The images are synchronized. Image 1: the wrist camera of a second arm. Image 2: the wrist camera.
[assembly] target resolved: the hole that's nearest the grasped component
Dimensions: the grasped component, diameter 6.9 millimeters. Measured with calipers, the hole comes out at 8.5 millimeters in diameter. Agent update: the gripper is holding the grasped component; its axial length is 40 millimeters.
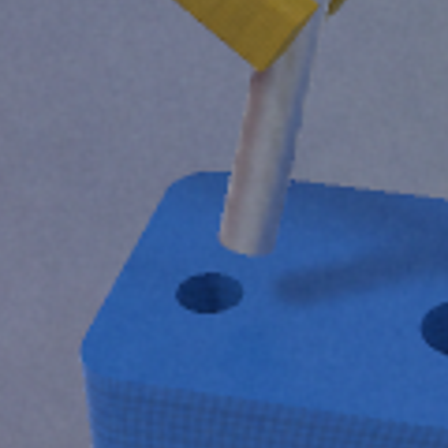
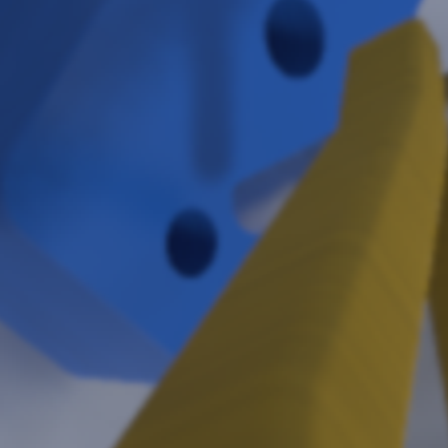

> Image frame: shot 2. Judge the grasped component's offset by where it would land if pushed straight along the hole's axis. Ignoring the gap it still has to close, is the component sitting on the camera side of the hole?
No
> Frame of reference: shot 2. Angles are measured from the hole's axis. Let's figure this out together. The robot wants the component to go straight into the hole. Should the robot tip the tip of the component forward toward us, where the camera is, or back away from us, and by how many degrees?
Forward toward us, 6 degrees.
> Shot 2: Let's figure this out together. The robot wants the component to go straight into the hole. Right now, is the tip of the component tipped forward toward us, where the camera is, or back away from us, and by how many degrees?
Back away from us, 6 degrees.
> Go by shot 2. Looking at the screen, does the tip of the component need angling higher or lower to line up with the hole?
Higher
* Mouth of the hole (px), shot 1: (209, 293)
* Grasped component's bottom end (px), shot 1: (246, 242)
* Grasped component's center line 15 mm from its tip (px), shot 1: (271, 126)
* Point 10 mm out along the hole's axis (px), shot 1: (205, 226)
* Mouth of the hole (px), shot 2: (191, 242)
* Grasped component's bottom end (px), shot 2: (254, 206)
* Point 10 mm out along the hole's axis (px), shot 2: (249, 242)
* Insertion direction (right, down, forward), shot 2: [-0.76, 0.15, 0.63]
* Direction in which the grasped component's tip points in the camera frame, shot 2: [-0.66, 0.42, 0.62]
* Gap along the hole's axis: 8.2 mm
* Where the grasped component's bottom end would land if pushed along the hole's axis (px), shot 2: (208, 207)
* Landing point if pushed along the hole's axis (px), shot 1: (248, 297)
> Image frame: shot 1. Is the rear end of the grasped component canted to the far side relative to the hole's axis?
Yes
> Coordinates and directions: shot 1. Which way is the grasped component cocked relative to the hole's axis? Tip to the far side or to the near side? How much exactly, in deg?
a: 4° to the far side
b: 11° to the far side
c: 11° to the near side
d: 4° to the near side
c
